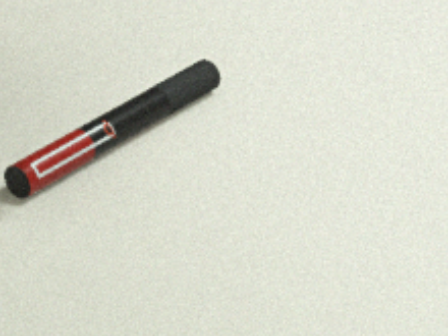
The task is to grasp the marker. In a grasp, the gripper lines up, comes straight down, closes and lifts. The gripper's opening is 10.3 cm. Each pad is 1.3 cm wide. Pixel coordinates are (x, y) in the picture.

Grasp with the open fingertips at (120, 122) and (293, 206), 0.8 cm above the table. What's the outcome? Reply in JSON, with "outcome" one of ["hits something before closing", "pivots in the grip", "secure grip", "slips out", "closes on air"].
{"outcome": "hits something before closing"}
